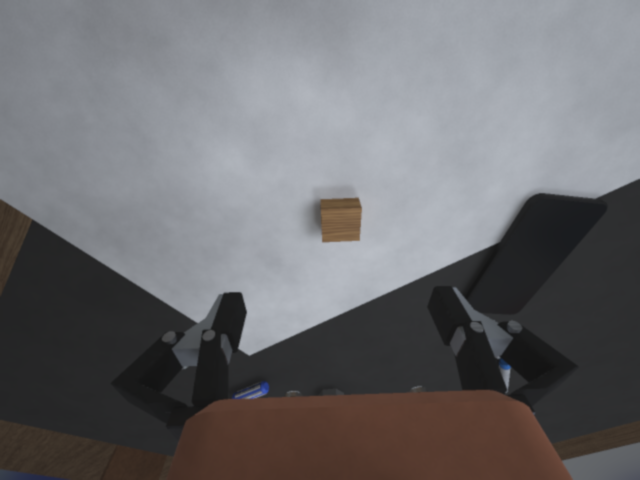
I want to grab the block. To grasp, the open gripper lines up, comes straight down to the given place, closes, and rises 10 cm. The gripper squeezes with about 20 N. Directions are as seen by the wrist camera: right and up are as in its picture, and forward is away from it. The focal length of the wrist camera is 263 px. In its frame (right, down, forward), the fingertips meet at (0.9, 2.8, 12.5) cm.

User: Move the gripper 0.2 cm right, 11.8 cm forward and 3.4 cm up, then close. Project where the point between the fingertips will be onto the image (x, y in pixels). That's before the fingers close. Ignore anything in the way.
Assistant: (331, 233)

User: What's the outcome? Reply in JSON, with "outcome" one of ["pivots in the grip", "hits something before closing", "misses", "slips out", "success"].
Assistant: {"outcome": "success"}
